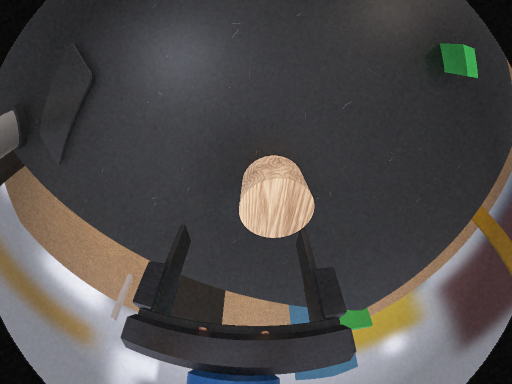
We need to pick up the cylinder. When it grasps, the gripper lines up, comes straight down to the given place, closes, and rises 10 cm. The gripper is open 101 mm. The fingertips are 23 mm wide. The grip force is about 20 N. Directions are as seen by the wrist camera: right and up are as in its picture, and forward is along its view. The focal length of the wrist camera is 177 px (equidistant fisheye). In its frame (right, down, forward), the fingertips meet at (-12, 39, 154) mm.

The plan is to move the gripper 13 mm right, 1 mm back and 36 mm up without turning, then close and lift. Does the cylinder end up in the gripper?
Yes.

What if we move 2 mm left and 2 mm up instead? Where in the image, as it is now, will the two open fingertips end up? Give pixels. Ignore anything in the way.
(186, 230) and (295, 233)

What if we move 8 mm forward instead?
(191, 231) and (295, 234)
